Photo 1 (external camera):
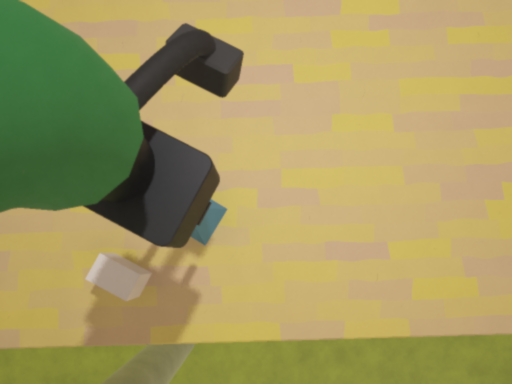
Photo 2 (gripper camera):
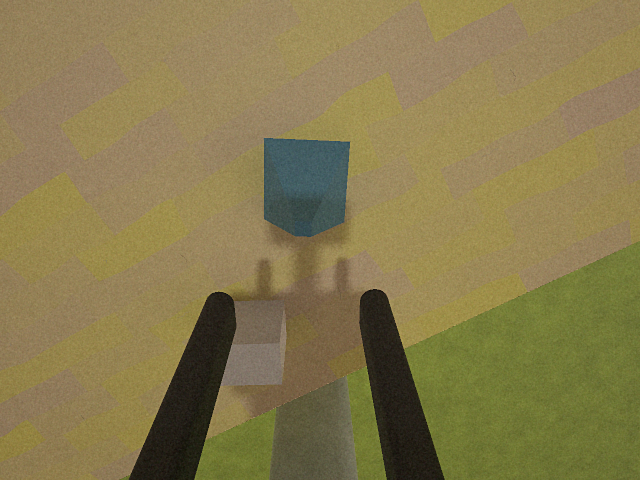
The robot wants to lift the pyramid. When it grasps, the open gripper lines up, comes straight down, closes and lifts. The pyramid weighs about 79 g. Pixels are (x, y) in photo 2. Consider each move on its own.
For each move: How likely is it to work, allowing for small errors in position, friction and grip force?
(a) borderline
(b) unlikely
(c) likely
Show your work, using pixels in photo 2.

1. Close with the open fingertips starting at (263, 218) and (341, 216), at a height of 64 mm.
Way in: clear.
The fingers overlap it by 18 mm from their tips.
Width at the pads: 16 mm
Once gripped, the pads press on it about 15° from head-on.
Weight: about 79 g
Center of mass: (305, 192), 1 mm horizontally from the middle of where it's gripped
The pads can hold that.
Answer: c

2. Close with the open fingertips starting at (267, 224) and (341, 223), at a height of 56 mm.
Way in: clear.
The fingers overlap it by 25 mm from their tips.
Width at the pads: 21 mm
Once gripped, the pads press on it about 15° from head-on.
Weight: about 79 g
Center of mass: (305, 192), 5 mm horizontally from the middle of where it's gripped
The pads can hold that.
Answer: c

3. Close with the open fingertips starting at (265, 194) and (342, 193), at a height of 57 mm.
Way in: clear.
The fingers overlap it by 25 mm from their tips.
Width at the pads: 20 mm
Once gripped, the pads press on it about 15° from head-on.
Weight: about 79 g
Center of mass: (305, 192), 6 mm horizontally from the middle of where it's gripped
The pads can hold that.
Answer: c

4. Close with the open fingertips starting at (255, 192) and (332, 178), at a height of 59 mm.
Way in: clear.
The fingers overlap it by 15 mm from their tips.
They only catch its edge, so the first finger pushes it aside.
Answer: b

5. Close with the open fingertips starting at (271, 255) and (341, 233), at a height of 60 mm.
Way in: clear.
The fingers overlap it by 10 mm from their tips.
They only catch its edge, so the first finger pushes it aside.
Answer: b

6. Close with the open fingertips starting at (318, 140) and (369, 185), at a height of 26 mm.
Way in: clear.
The fingers overlap it by 17 mm from their tips.
They meet a corner or a slope.
That's too steep for friction to hold.
Answer: b

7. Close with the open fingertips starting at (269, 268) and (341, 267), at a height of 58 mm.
Way in: clear.
Between the pads: nothing. They close 13 mm to the side of it.
Answer: b

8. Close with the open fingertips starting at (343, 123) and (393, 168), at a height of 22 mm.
Way in: clear.
Between the pads: nothing. They close 8 mm to the side of it.
Answer: b
